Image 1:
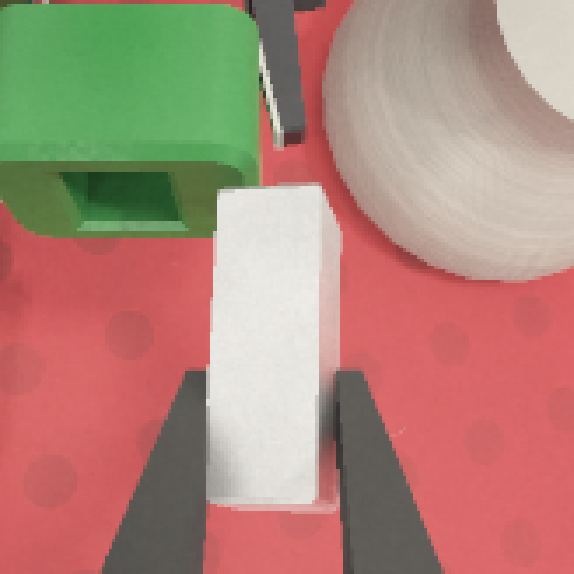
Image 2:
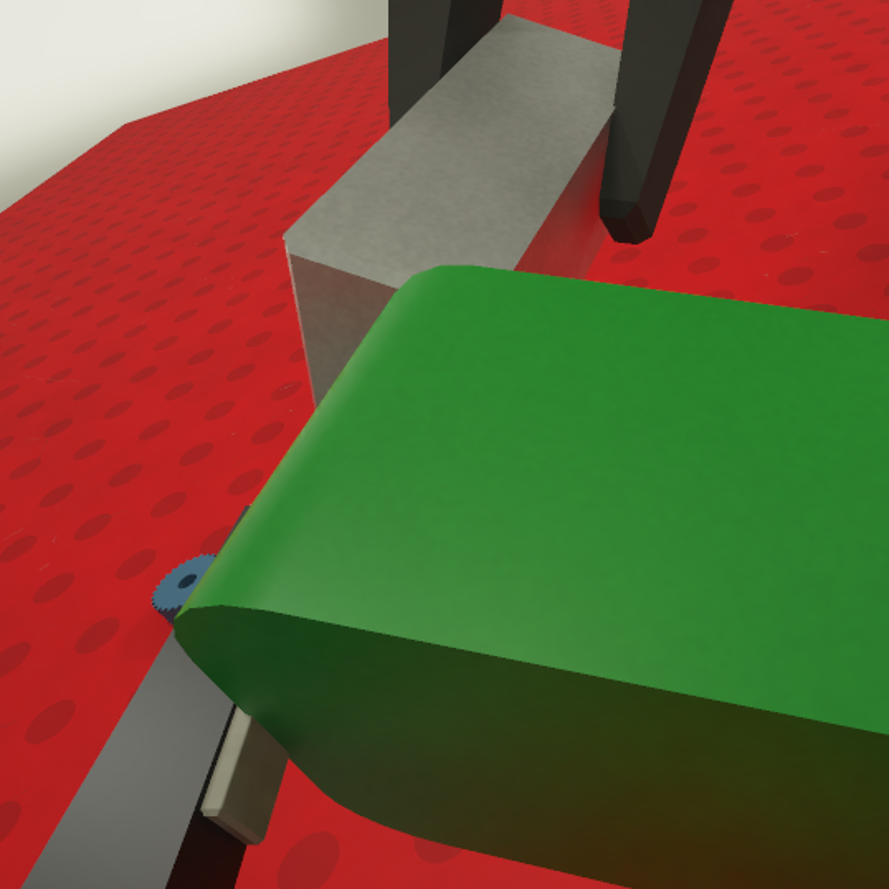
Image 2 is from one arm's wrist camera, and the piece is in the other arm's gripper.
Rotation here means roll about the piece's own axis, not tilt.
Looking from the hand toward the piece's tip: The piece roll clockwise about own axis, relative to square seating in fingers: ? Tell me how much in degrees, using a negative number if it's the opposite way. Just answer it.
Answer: -12
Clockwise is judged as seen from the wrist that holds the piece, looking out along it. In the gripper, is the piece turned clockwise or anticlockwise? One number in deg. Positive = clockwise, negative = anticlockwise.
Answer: -12
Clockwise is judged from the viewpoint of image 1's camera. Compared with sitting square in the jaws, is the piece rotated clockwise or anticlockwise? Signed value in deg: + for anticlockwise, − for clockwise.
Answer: 12
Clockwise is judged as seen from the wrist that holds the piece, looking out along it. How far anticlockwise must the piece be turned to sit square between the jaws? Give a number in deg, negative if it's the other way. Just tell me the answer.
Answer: -12
